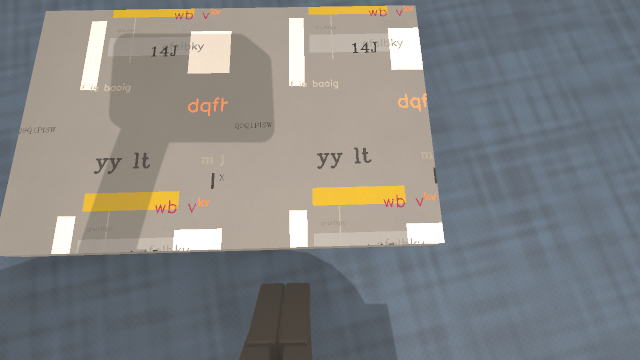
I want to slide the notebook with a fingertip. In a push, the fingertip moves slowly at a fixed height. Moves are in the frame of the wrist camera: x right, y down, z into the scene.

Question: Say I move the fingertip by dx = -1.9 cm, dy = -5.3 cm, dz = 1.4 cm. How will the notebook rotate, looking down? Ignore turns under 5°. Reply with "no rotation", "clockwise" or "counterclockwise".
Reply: no rotation

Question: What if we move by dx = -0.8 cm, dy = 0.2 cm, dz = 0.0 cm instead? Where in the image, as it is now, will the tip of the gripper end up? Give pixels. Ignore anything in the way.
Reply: (260, 318)

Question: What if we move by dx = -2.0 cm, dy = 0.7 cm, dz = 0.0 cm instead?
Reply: (224, 333)

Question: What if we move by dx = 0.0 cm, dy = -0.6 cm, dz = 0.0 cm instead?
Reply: (286, 292)
